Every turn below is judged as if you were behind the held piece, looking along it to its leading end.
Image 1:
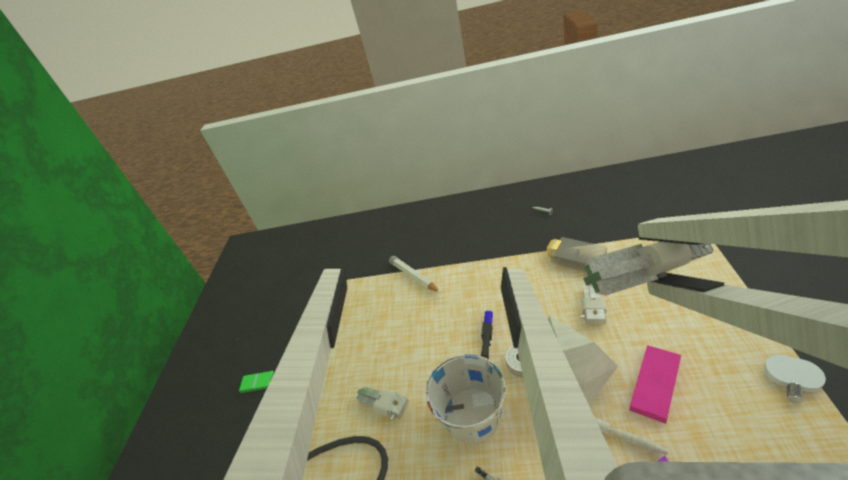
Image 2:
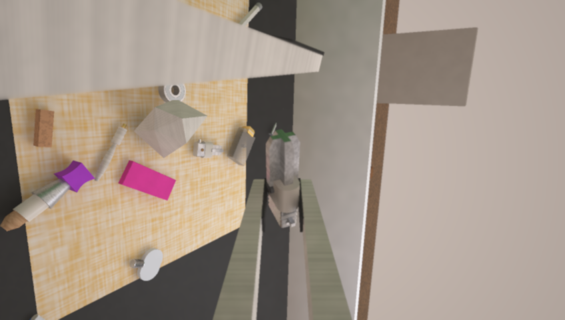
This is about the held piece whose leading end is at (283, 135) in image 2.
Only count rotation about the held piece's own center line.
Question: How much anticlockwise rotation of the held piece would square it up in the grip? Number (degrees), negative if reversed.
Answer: 23
